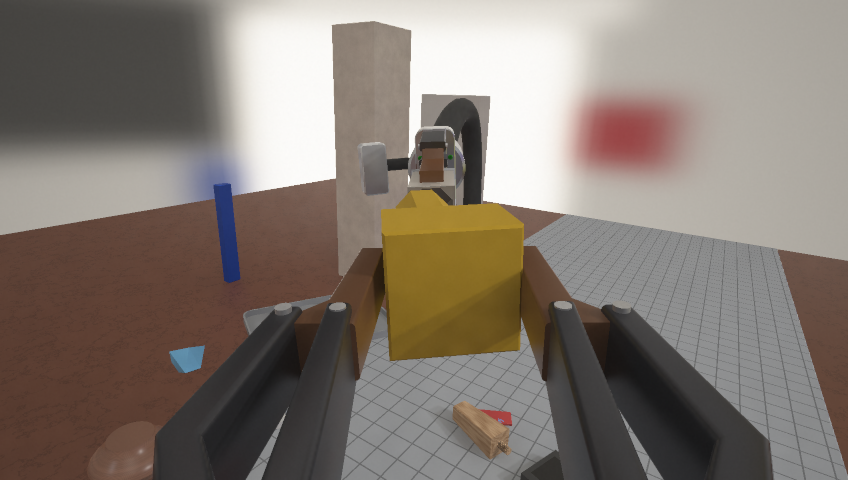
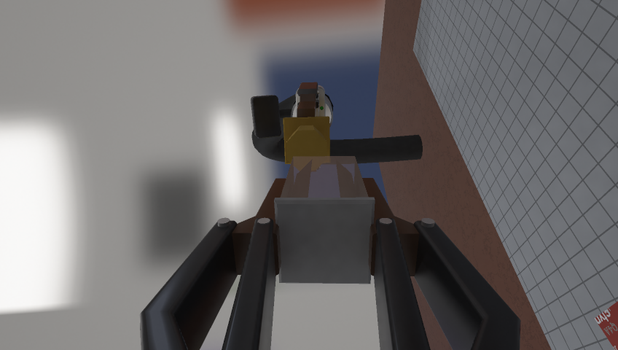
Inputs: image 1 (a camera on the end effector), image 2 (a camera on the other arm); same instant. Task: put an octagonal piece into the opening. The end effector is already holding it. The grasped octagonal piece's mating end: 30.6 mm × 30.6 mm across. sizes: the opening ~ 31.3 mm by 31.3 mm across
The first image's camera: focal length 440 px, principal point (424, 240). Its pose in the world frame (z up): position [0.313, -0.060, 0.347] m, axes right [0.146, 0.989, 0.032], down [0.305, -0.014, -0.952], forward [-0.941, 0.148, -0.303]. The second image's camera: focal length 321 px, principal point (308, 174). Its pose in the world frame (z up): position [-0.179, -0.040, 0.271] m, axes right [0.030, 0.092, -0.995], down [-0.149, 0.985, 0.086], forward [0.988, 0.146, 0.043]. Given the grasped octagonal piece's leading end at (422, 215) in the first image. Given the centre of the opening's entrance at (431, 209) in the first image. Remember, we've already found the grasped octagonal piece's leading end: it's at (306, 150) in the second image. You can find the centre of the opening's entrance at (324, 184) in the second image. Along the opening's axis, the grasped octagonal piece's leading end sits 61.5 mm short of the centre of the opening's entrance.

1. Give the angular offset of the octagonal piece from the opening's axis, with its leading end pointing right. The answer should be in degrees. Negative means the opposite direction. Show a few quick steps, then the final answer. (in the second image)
Leading end at (306, 150)
50 mm back along its center line: (306, 144)
If it were straight, that would be at (309, 135)
The difference has a component of 1.9 px left
At about 1.11 px/mm, that's 1.9 / 1.11 = 1.7 mm
Its tail end leans asin(1.7 / 50) = 2° that way, so its leading end points right
So: +2
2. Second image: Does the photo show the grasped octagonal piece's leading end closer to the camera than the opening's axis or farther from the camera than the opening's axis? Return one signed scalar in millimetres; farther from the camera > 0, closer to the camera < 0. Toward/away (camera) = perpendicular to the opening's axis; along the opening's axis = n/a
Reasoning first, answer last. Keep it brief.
The second image: leading end at (306, 150), opening at (324, 184)
The first image: leading end at (422, 215), opening at (431, 209)
Let g be the gap along the axis, d the offset away from the second image's camera, and s the offset to the right in the second image
s ≈ -13.2 mm
In the second image it looks 25.7 mm out along the axis: 0.36 g - 0.93 d - 0.09 s = 25.7
In the first image it looks -5.4 mm across the axis (right is positive): 0.97 d + 0.24 s = -5.4
Solving: g = 62.1 mm, d = -2.3 mm
So: -2.3
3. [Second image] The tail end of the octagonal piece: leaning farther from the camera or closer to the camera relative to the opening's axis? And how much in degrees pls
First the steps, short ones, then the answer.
Leading end at (306, 150)
50 mm back along its center line: (306, 144)
If it were straight, that would be at (309, 135)
The difference has a component of 8.1 px farther from the camera
At about 1.08 px/mm, that's 8.1 / 1.08 = 7.5 mm
Its tail end leans asin(7.5 / 50) = 9° that way, so its leading end points closer to the camera
So: Farther, 9 deg
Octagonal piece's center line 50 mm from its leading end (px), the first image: (431, 238)
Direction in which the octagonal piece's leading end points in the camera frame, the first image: [-0.10, -0.28, 0.96]
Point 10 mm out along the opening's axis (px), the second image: (324, 178)
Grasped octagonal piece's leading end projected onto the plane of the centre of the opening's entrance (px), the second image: (301, 179)
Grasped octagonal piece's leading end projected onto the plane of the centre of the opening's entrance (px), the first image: (426, 192)
